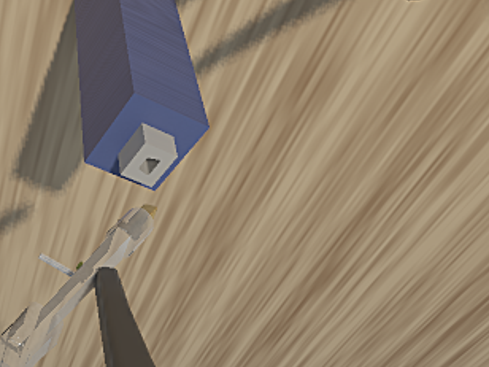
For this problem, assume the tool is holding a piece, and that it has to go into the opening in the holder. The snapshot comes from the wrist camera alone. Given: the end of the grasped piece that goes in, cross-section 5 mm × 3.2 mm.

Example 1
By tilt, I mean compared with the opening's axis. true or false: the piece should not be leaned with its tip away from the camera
true

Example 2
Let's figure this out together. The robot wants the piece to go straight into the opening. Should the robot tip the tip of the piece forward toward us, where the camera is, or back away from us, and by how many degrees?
Forward toward us, 22 degrees.

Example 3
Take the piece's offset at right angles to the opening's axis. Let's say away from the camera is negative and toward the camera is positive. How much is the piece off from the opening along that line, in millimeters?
+0.8 mm

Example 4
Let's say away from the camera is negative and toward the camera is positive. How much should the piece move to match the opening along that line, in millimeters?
-0.8 mm

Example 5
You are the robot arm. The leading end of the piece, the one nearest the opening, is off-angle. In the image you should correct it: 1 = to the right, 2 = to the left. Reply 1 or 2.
2

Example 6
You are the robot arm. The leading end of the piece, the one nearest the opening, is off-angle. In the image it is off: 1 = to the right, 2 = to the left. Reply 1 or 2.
1

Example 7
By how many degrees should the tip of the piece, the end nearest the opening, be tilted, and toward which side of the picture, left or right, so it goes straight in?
27° to the left

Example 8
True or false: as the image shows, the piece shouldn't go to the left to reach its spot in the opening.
True

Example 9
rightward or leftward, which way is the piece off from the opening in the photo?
leftward

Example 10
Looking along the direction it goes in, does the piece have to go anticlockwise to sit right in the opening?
No
